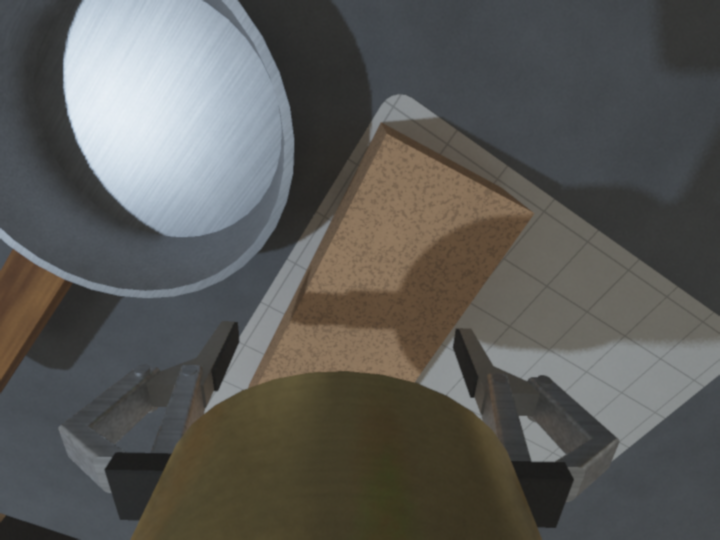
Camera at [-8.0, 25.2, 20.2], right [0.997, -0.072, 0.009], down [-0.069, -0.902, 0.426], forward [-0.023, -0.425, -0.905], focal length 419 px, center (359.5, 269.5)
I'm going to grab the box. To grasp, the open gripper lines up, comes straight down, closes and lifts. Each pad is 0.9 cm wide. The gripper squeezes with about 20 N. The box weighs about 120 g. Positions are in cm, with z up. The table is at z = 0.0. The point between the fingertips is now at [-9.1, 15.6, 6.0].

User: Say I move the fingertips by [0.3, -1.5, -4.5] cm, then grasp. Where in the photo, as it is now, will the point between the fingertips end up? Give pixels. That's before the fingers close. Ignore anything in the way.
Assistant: [356, 309]

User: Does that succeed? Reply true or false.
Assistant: true
